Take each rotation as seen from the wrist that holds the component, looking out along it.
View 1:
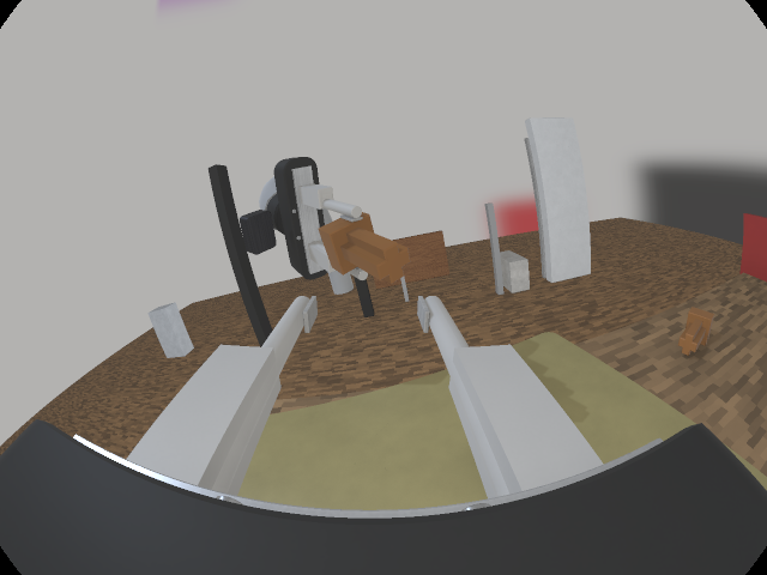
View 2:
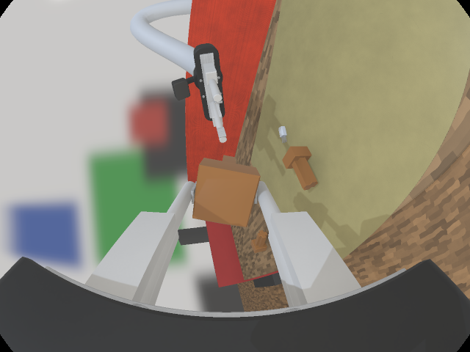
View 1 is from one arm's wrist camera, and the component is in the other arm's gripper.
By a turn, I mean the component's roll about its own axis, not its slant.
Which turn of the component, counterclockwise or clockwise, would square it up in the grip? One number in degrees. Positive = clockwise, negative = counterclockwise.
-11
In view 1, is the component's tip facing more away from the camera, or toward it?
Toward
